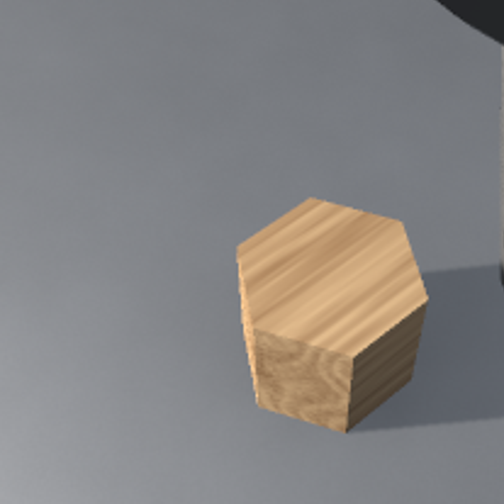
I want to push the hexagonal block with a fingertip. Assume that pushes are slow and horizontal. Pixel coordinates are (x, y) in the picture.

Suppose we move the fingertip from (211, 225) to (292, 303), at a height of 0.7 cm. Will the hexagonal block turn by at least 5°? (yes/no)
no
